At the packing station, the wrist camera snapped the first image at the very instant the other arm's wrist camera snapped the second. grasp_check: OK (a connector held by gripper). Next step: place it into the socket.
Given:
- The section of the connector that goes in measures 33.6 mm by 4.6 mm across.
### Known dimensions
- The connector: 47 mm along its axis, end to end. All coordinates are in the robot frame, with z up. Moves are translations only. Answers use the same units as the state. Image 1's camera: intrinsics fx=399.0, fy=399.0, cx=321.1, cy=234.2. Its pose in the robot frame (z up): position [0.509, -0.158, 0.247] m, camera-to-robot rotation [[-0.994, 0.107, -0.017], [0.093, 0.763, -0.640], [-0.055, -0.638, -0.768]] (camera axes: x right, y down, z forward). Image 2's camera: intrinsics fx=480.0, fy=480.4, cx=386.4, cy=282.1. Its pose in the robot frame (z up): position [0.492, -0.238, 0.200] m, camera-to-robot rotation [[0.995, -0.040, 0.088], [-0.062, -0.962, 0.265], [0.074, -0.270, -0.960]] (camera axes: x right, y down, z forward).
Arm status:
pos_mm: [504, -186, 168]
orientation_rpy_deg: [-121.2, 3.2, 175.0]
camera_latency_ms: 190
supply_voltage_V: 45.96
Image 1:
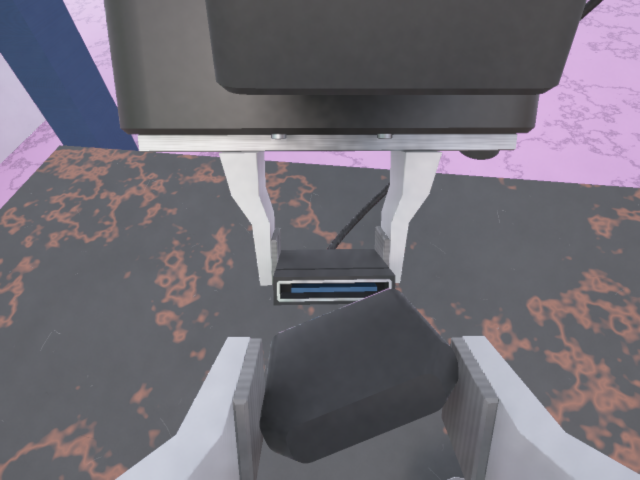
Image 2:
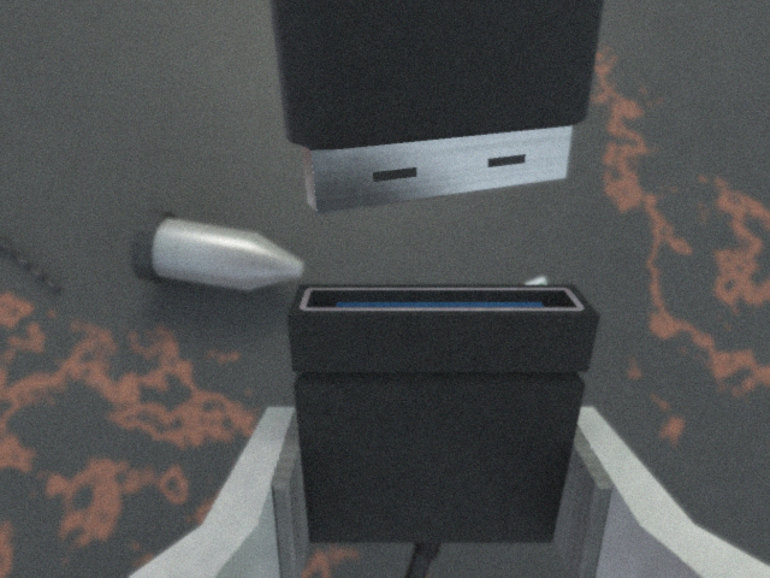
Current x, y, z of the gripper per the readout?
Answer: [504, -186, 168]

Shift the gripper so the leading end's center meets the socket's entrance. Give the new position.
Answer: [503, -198, 162]

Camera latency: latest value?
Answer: 190 ms
